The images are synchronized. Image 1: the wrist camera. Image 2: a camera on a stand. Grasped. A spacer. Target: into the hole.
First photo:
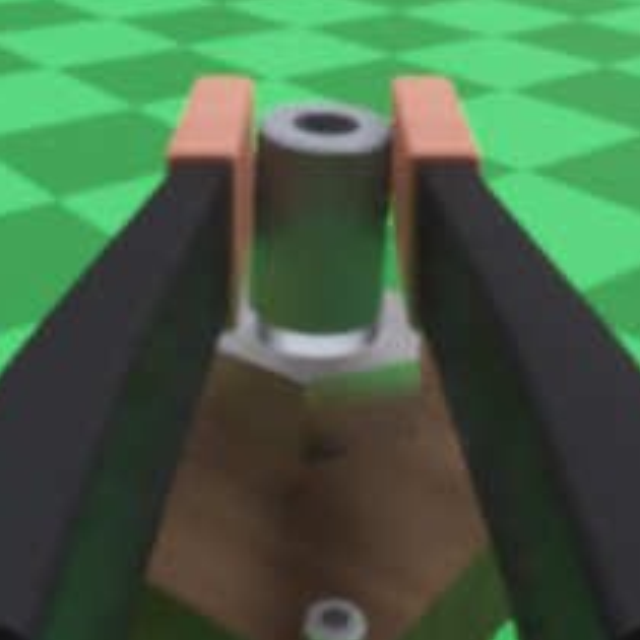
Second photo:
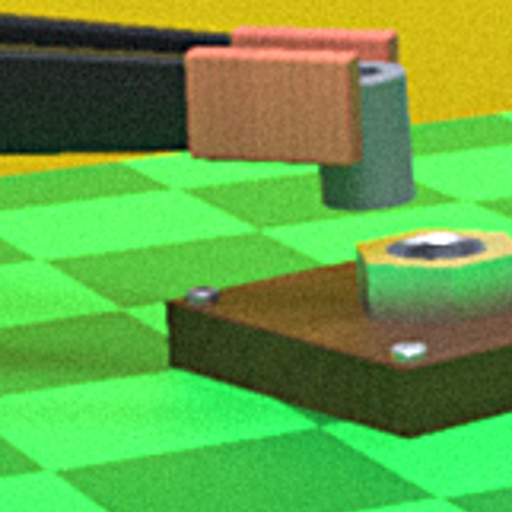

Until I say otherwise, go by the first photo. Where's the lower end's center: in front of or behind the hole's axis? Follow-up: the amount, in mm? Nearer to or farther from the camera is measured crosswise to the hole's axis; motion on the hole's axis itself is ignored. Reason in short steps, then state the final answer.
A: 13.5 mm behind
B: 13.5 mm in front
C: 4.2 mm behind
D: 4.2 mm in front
The first photo: lower end at (315, 301), hole at (316, 321)
The second photo: lower end at (368, 198), hole at (437, 247)
Let g be the gap along the axis, d the offset away from the first photo's camera, and s the offset to the right in the first photo
s ≈ -0.3 mm
In the first photo it looks 2.4 mm out along the axis: 0.9 g + 0.43 d = 2.4
In the second photo it looks -12.9 mm across the axis (right is positive): 0.96 d - 0.27 s = -12.9
Solving: g = 9.1 mm, d = -13.5 mm
Answer: B
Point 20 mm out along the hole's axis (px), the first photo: (320, 185)
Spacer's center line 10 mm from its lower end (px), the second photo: (364, 147)
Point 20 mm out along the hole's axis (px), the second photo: (433, 144)
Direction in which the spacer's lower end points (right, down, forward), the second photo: [0.06, 0.90, 0.43]
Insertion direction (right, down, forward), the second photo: [0.03, 0.91, 0.41]
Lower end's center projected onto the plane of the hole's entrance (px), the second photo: (371, 245)
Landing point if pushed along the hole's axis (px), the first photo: (313, 368)
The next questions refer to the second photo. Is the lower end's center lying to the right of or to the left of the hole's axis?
Left
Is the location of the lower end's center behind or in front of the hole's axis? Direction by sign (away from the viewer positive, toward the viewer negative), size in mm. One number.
4.1
